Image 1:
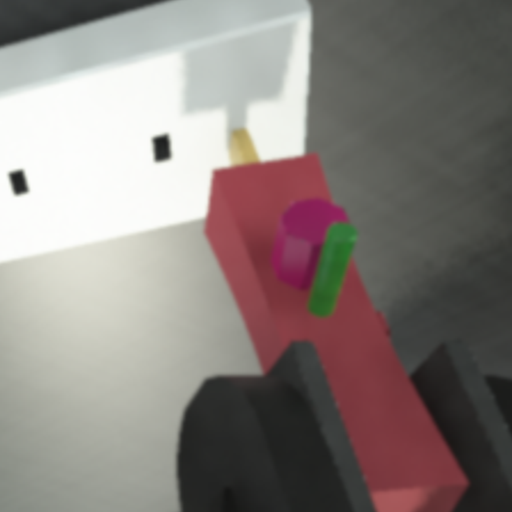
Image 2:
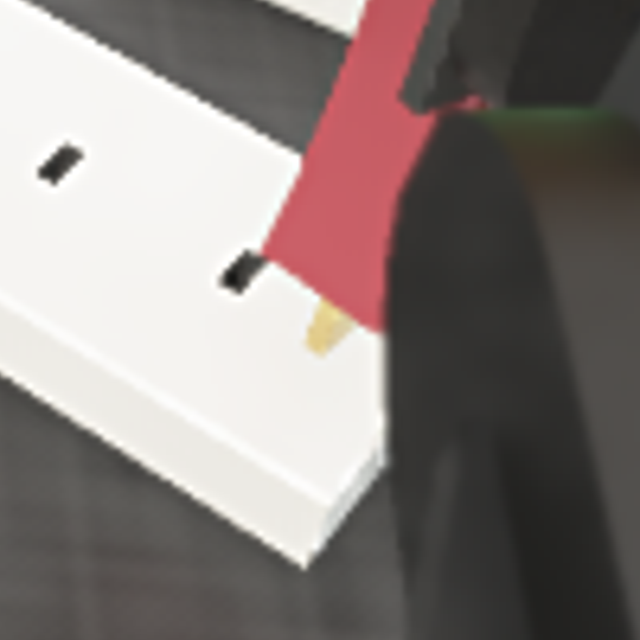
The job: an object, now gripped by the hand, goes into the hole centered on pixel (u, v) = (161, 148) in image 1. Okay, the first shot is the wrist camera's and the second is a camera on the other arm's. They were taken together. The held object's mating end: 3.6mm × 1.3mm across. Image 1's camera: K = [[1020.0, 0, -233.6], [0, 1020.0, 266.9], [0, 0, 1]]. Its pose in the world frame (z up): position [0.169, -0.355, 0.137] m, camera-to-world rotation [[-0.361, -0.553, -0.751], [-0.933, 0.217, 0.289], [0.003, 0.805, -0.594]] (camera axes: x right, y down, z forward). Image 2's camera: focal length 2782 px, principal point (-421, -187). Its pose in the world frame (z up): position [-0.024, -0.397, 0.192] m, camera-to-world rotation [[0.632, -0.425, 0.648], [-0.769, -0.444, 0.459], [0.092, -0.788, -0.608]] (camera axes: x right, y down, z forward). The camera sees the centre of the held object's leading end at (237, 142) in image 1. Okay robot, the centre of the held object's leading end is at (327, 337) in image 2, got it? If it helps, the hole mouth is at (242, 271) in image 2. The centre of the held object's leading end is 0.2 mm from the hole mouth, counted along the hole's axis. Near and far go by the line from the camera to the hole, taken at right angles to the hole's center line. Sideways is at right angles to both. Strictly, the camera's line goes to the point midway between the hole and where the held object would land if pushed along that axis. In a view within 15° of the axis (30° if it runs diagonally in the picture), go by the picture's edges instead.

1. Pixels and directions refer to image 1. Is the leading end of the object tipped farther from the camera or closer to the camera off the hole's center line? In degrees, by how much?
2 degrees farther

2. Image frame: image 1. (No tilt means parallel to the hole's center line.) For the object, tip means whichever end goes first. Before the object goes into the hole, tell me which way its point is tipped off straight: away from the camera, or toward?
Away

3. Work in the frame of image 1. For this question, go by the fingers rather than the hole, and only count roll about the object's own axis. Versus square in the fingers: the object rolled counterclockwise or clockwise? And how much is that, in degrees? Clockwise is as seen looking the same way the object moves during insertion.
14 degrees counterclockwise

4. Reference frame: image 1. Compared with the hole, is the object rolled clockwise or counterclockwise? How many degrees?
7 degrees clockwise

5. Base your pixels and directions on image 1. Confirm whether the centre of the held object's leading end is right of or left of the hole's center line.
right

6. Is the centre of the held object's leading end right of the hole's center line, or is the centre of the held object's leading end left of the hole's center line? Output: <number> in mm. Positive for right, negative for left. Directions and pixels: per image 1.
5.9
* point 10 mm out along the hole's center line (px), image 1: (190, 237)
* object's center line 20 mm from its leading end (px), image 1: (311, 329)
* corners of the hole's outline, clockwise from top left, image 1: (150, 136), (170, 131), (172, 160), (153, 164)
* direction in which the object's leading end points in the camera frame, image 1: [0.01, -0.78, 0.62]
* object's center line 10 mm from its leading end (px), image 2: (377, 212)
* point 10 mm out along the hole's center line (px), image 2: (284, 149)
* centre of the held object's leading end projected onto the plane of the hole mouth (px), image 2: (326, 340)
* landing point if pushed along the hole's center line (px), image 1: (236, 140)

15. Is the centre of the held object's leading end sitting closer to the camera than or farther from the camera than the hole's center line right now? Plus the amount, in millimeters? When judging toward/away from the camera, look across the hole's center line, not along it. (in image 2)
2.8 mm closer
